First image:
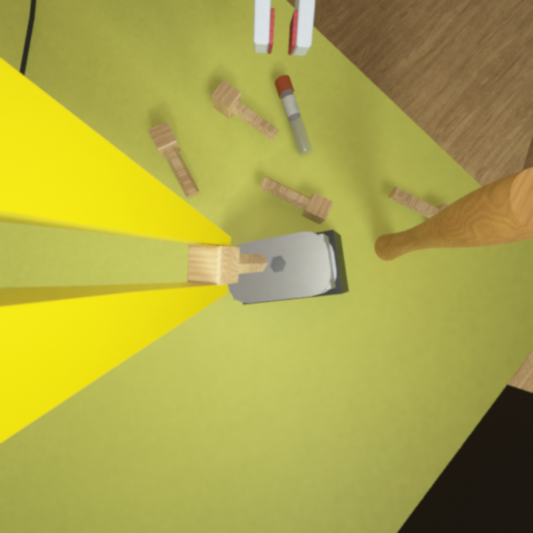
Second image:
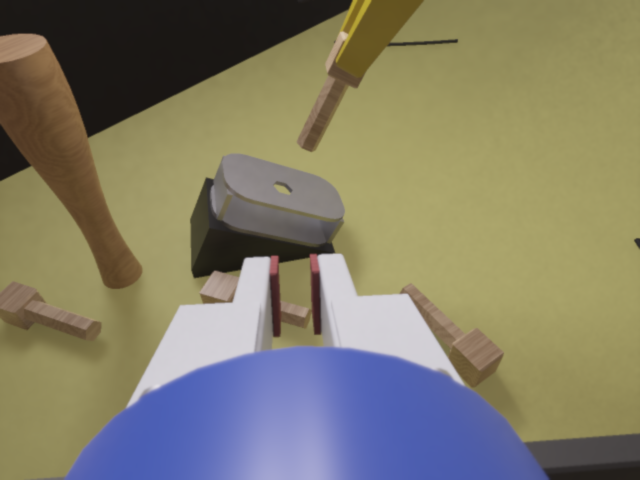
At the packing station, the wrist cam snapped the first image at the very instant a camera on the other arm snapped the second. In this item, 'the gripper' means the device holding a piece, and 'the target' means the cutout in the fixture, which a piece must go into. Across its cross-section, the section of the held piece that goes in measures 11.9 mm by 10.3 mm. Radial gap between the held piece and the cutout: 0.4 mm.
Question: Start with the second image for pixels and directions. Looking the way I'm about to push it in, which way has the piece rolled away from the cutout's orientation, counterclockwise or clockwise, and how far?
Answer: Clockwise, 12°.
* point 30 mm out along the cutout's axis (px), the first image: (260, 262)
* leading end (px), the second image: (306, 146)
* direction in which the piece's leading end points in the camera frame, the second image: [-0.44, 0.73, 0.52]
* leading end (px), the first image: (258, 262)
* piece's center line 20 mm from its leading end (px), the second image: (321, 114)
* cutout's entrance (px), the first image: (277, 263)
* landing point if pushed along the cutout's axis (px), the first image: (276, 264)
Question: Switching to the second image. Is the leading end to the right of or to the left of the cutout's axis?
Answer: right
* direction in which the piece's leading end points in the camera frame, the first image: [0.38, -0.02, 0.92]
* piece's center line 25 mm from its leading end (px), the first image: (239, 263)
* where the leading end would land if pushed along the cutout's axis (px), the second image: (284, 188)
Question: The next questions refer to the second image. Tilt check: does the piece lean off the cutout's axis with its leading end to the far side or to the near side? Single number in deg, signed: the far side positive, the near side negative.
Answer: -3
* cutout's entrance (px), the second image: (283, 187)
